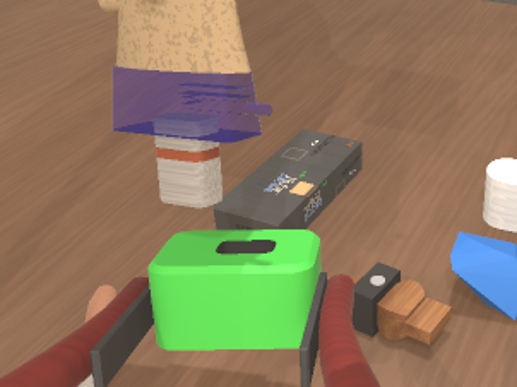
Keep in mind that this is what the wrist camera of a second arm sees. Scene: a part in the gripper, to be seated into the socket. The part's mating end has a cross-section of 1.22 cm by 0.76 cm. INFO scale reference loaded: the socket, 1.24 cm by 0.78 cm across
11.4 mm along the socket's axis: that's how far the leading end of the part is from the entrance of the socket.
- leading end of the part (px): (192, 200)
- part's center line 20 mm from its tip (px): (183, 104)
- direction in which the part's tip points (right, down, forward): [0.00, 0.96, 0.28]
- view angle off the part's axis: 74 deg
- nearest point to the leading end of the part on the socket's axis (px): (242, 196)
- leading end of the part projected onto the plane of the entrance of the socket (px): (196, 251)

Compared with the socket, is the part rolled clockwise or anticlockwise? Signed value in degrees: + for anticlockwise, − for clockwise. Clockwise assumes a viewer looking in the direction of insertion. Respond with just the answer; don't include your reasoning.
-27
